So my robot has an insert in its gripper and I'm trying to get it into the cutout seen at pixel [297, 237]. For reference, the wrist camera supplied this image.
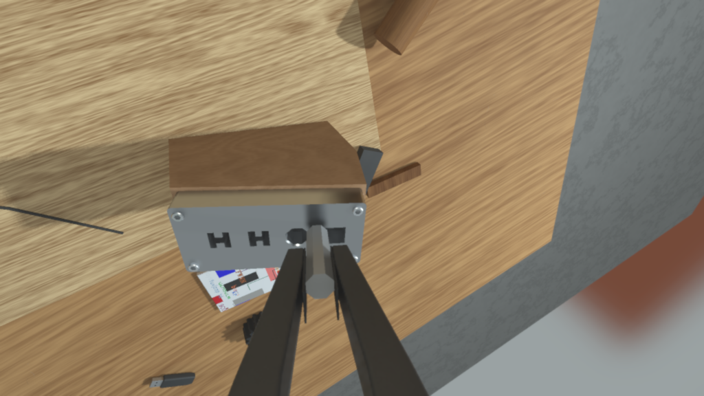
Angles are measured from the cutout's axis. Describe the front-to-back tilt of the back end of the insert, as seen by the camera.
Leaning toward the camera
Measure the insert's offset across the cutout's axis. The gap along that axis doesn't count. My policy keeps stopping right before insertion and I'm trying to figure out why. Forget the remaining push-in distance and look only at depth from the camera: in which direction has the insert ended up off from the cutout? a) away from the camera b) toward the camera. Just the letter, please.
b
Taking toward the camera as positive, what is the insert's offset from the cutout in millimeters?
6 mm
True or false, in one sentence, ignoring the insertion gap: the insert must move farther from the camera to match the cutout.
True, it must move farther from the camera.
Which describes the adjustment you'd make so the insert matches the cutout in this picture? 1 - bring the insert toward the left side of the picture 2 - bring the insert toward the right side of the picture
1
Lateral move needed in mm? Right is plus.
-13 mm
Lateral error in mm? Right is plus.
13 mm
